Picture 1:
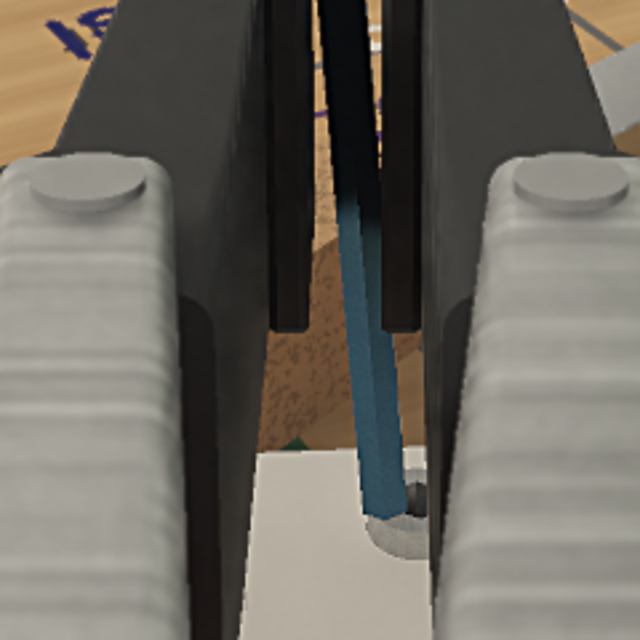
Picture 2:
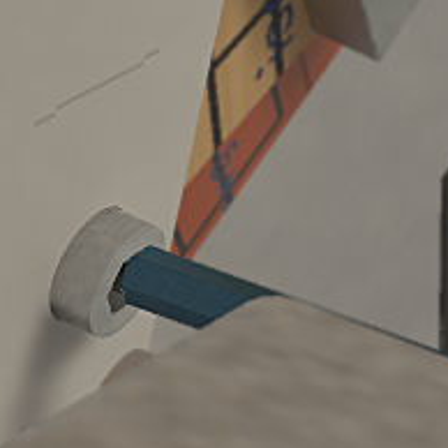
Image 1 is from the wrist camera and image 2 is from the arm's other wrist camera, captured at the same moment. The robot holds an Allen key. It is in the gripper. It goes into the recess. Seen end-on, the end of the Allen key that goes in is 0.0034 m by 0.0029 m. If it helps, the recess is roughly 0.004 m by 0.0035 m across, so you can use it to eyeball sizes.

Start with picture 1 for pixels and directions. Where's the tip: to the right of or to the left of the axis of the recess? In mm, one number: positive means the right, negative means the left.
-2.2
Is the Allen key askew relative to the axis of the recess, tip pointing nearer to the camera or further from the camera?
nearer
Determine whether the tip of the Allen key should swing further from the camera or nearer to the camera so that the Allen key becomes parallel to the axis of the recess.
further
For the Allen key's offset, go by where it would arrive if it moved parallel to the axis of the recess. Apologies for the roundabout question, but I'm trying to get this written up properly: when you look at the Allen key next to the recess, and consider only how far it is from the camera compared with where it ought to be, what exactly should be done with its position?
Move it farther from the camera
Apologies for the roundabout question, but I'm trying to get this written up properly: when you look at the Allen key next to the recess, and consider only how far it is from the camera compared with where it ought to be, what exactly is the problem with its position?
It's too close to the camera
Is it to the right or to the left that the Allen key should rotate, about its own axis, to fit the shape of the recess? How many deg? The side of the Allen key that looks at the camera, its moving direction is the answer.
4° right
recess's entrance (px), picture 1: x=418, y=499
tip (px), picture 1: x=385, y=507
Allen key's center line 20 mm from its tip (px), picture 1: x=363, y=247
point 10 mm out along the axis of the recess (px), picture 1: x=421, y=378
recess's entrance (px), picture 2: x=128, y=281
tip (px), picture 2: x=134, y=272
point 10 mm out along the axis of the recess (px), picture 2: x=297, y=359
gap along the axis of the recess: 1.4 mm
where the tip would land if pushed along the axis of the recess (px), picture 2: x=110, y=261
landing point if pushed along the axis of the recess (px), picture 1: x=384, y=523
